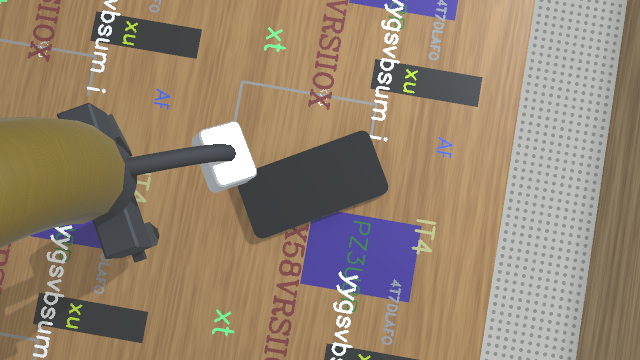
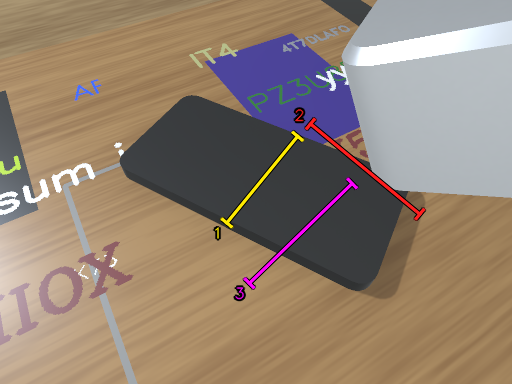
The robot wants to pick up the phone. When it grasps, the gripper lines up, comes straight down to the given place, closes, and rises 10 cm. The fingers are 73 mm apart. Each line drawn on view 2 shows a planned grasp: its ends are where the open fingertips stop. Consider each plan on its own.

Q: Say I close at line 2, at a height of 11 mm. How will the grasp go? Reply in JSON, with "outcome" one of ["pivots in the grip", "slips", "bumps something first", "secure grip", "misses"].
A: {"outcome": "misses"}

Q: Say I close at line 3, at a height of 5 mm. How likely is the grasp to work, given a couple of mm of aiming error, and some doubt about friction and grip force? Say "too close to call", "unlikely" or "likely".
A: unlikely
